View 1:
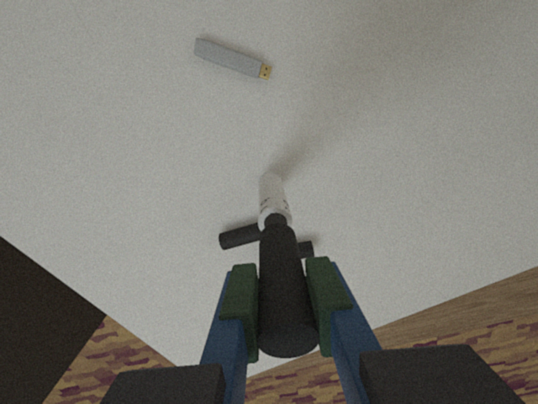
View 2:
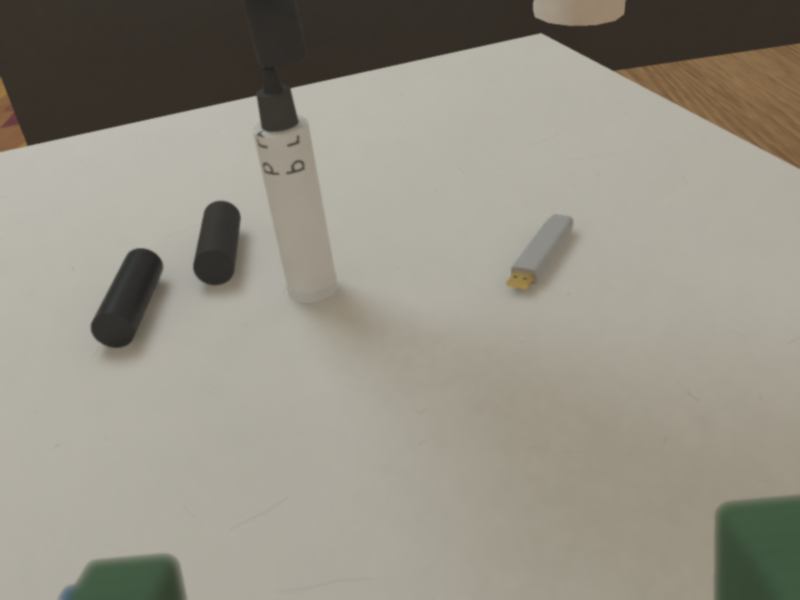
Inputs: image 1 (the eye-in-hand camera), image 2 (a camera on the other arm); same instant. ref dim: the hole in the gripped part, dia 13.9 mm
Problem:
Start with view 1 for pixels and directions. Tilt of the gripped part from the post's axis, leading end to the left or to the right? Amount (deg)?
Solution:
right, 1°
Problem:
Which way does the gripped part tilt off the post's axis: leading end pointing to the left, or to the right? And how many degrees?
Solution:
right, 1°
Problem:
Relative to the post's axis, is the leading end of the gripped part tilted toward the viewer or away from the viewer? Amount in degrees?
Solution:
toward, 4°
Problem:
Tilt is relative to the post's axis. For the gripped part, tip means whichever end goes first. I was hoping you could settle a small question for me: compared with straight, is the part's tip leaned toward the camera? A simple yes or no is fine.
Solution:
Yes
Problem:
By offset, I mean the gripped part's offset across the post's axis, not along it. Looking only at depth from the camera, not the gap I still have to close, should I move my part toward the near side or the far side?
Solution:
Toward the far side.
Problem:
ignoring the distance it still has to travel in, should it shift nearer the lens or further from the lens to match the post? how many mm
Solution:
further from the lens, 5 mm
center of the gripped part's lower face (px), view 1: (277, 237)
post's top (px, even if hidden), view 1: (278, 244)
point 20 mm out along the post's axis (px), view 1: (282, 276)
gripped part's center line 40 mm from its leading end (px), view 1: (287, 331)
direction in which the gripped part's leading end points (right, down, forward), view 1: [-0.03, -0.47, 0.88]
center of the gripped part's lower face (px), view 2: (283, 58)
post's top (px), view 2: (268, 68)
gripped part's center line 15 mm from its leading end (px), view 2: (271, 11)
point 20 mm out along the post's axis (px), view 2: (255, 4)
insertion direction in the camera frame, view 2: [0.11, 0.82, 0.56]
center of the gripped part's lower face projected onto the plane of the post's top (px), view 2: (284, 66)
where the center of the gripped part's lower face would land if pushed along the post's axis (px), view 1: (277, 234)
